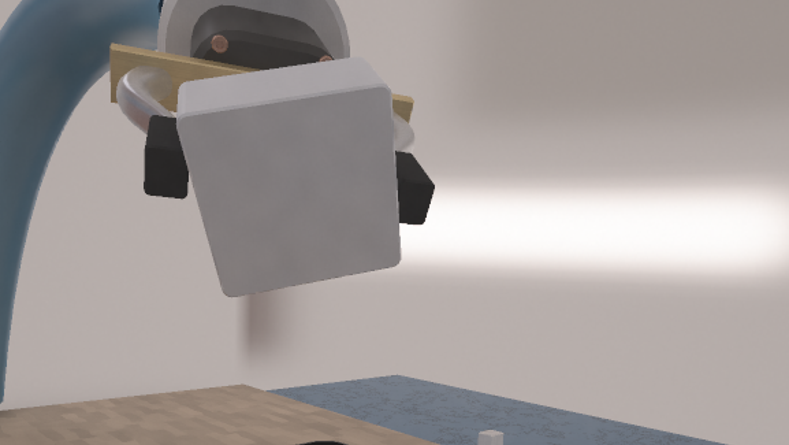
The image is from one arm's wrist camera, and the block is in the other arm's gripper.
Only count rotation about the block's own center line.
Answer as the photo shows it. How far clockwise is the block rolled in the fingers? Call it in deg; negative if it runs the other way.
-18

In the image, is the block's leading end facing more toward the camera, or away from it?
toward

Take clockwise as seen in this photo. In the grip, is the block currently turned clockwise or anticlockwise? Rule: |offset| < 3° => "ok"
anticlockwise
